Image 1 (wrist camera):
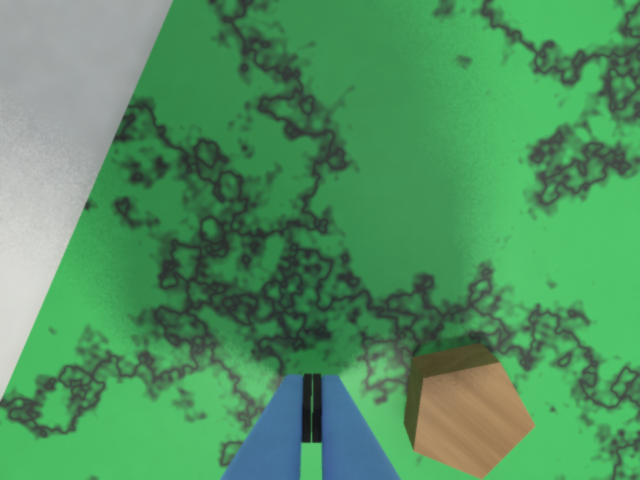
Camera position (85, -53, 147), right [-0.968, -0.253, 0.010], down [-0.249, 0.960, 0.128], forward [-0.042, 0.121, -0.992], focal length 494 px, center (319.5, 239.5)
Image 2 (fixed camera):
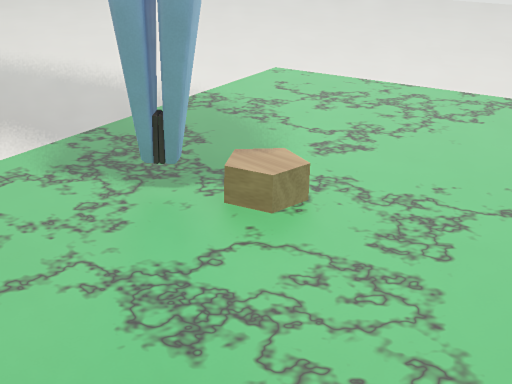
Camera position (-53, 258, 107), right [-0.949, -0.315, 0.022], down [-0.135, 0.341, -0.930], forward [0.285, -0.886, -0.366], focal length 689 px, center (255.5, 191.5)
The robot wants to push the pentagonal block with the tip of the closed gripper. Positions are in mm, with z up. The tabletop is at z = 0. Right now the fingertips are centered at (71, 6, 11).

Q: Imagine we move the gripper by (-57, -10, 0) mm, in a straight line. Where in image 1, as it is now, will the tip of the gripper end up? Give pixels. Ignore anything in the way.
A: (511, 404)

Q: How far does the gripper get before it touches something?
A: About 22 mm

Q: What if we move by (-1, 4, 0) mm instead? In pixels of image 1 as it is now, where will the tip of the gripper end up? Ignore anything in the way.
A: (312, 403)
